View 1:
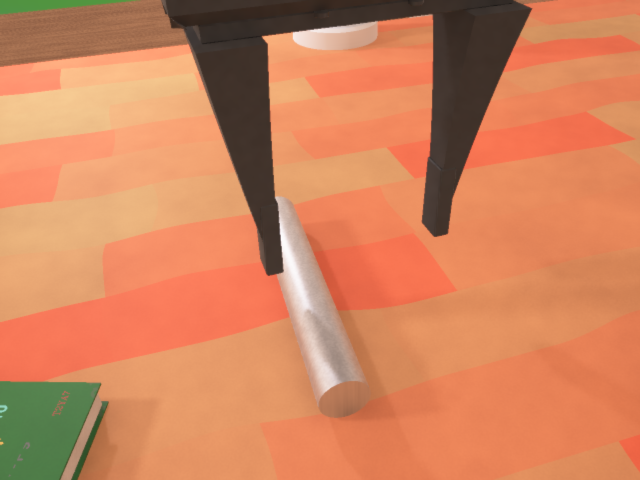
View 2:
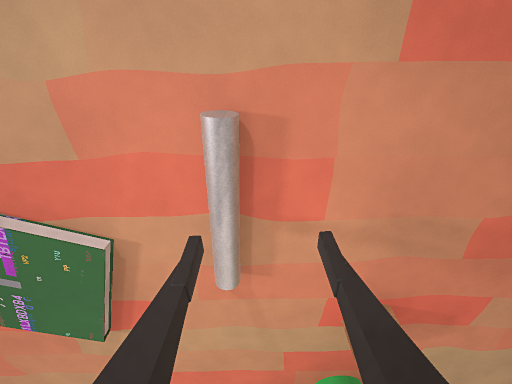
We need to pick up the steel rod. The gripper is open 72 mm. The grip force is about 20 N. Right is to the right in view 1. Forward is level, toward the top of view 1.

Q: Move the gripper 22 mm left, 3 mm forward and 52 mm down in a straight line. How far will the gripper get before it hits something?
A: About 37 mm
